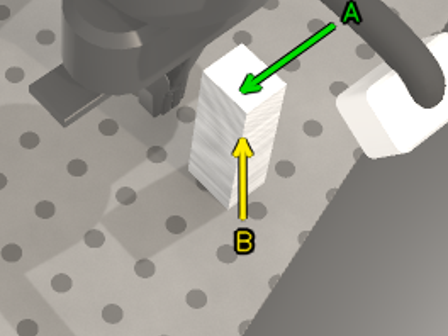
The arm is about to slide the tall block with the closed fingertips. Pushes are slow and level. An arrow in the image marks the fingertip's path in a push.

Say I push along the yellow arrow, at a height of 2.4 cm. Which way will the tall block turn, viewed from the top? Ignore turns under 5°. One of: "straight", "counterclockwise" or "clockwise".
counterclockwise
